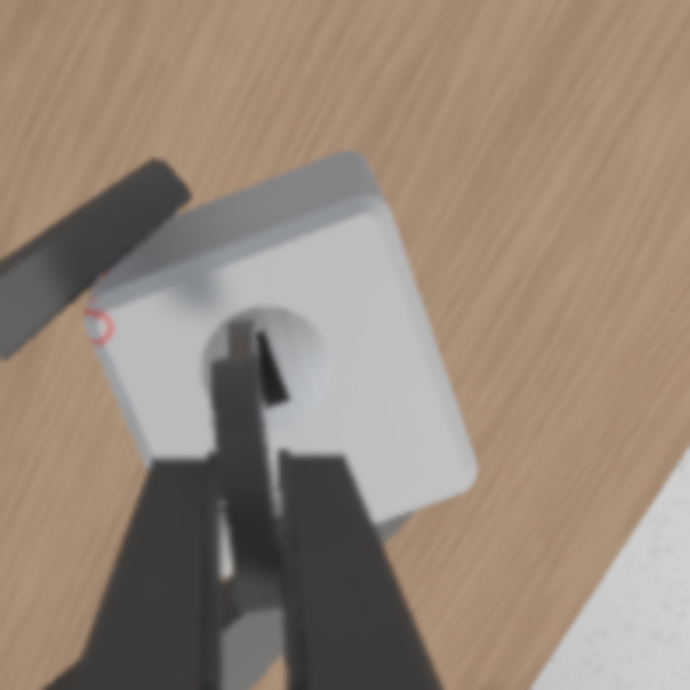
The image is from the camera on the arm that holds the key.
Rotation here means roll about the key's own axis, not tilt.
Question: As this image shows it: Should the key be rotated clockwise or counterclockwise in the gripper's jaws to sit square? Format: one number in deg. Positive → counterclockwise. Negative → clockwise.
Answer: -6.0
